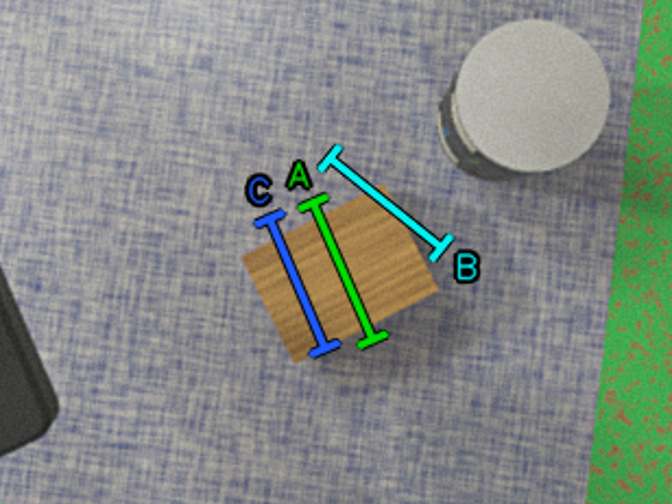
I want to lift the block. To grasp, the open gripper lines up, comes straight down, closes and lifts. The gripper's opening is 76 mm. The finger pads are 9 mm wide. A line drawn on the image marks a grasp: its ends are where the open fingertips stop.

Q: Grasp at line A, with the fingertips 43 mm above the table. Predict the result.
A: It's held firmly, and lifts cleanly.
